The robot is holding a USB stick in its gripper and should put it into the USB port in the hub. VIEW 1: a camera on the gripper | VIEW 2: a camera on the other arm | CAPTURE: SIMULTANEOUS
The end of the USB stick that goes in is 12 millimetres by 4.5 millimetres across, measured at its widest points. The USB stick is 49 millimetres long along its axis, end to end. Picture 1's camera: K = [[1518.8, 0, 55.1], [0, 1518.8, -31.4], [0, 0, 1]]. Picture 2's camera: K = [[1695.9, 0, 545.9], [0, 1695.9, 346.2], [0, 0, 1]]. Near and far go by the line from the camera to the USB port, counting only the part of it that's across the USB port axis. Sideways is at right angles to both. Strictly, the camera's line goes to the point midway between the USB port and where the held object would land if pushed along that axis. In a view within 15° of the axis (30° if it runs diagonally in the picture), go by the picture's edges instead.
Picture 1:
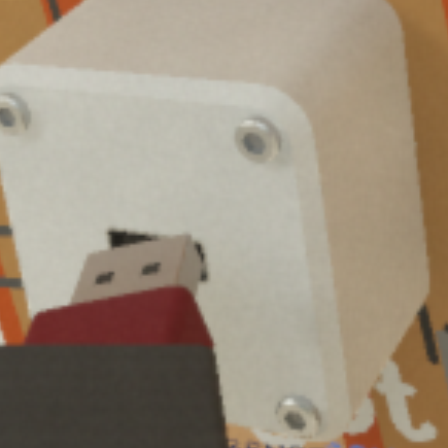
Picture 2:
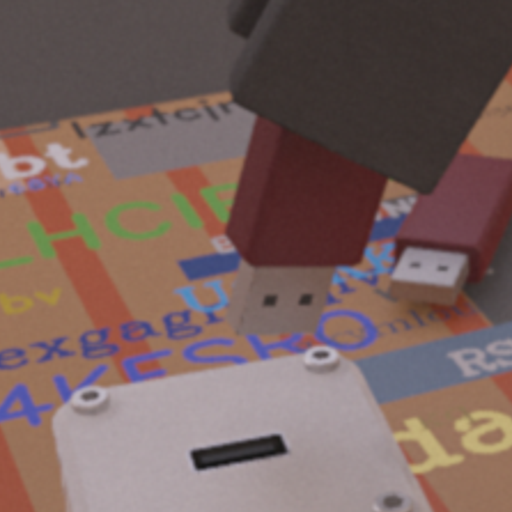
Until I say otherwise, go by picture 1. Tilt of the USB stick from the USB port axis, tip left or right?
Left
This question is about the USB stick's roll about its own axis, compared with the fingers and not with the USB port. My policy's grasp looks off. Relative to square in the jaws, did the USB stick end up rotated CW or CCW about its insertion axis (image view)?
CCW
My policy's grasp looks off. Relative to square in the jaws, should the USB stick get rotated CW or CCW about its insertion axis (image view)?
CW
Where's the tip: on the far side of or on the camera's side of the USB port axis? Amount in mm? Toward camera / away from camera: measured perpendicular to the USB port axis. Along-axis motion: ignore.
Camera's side, 11.2 mm
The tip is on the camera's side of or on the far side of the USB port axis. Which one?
Camera's side
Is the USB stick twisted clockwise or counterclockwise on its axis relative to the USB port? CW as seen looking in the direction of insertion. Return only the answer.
Counterclockwise
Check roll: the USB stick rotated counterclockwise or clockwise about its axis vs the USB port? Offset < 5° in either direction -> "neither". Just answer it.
Counterclockwise
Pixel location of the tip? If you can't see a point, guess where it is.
[145, 258]
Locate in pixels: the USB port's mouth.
[157, 255]
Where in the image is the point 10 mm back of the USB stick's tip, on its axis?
[127, 317]
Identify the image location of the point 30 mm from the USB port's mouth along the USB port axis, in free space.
[22, 405]
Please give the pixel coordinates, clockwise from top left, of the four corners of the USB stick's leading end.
[87, 252], [190, 231], [204, 265], [102, 285]
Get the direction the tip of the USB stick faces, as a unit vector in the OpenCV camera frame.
[0.24, -0.42, 0.87]
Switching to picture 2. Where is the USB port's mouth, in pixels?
[238, 452]
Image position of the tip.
[270, 326]
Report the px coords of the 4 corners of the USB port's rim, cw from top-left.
[188, 450], [280, 433], [289, 454], [195, 472]
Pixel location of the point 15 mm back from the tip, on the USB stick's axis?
[298, 231]
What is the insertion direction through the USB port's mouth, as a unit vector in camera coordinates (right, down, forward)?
[-0.03, 0.84, 0.54]
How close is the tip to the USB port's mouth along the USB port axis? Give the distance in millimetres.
13.4 mm
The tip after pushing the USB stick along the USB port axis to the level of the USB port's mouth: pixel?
[276, 407]
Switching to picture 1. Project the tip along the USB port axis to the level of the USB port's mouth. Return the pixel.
[200, 198]
